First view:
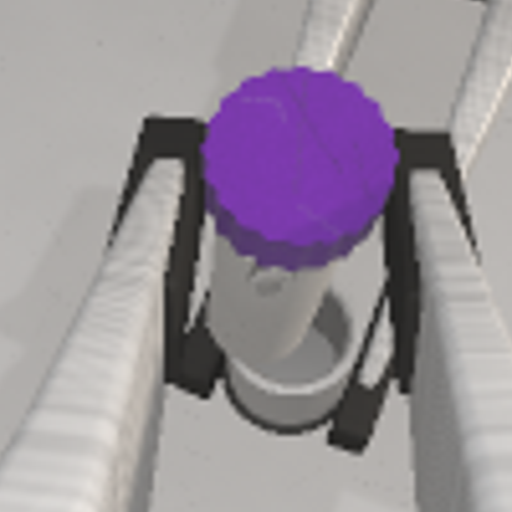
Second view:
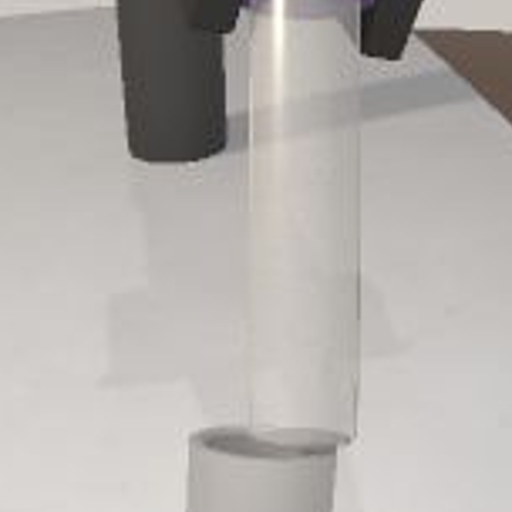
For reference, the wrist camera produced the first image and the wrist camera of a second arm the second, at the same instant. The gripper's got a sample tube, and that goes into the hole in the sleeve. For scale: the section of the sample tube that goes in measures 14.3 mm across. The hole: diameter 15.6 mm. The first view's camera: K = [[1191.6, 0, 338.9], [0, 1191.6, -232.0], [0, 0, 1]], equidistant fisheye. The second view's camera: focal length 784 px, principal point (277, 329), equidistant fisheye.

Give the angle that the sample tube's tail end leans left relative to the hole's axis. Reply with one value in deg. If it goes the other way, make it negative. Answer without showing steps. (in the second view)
3
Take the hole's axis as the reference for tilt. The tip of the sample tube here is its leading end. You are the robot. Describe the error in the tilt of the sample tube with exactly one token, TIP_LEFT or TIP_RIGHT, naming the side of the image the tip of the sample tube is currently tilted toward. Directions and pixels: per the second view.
TIP_RIGHT
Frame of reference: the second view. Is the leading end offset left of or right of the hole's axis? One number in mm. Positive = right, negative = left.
5
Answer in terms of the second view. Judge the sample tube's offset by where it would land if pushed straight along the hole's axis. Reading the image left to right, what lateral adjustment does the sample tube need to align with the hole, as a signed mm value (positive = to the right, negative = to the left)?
-5 mm
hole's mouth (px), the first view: (293, 328)
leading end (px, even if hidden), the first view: (257, 316)
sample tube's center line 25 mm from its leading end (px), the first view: (269, 272)
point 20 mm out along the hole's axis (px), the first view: (296, 295)
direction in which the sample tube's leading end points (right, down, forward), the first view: [-0.12, 0.63, 0.77]
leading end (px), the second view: (303, 439)
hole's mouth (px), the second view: (263, 441)
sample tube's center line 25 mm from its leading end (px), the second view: (304, 249)
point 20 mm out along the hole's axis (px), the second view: (273, 290)
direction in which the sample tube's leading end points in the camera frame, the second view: [-0.01, 0.99, 0.11]
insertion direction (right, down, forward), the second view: [-0.06, 0.99, 0.09]
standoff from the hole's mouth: 1 mm
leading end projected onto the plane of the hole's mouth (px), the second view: (302, 443)
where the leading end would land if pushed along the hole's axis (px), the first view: (258, 317)
